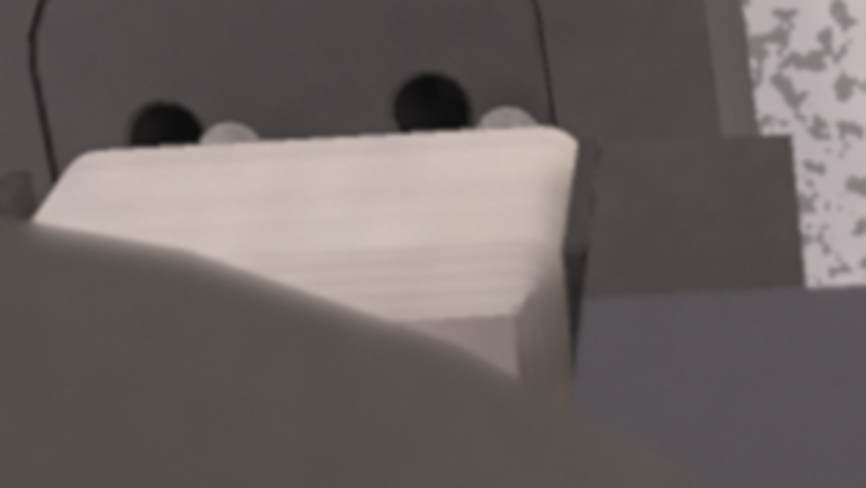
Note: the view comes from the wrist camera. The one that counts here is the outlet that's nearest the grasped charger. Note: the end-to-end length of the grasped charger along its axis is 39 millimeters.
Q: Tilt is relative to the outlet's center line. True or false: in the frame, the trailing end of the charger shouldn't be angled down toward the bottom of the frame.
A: True

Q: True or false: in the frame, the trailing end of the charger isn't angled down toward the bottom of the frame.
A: False

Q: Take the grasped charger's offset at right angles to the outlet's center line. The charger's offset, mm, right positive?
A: 5.9 mm

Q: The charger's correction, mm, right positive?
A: -5.9 mm

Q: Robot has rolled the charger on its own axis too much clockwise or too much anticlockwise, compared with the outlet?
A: clockwise

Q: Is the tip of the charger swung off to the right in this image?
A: No.
